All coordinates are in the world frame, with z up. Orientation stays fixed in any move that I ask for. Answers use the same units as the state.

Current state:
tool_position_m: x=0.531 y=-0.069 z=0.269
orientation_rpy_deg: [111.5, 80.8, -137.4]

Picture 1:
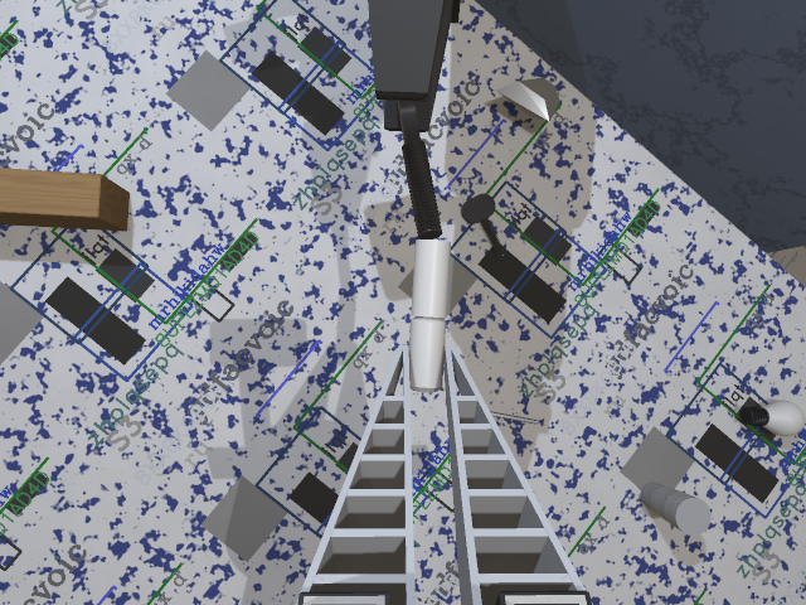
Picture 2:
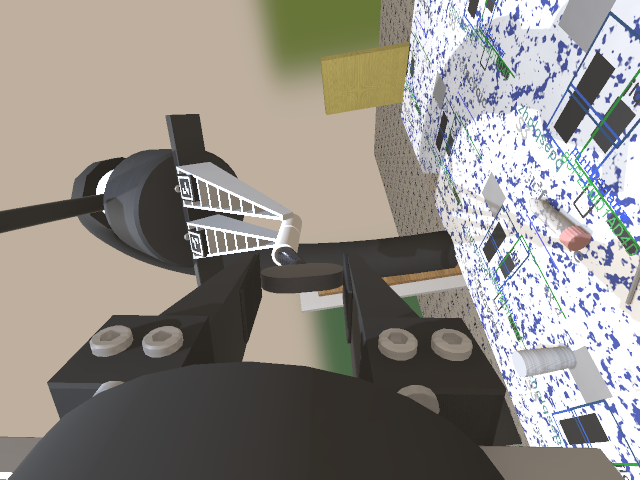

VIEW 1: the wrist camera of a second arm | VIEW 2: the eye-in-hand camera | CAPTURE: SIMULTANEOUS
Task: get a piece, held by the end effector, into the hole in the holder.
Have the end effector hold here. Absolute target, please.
x=0.531 y=-0.069 z=0.269
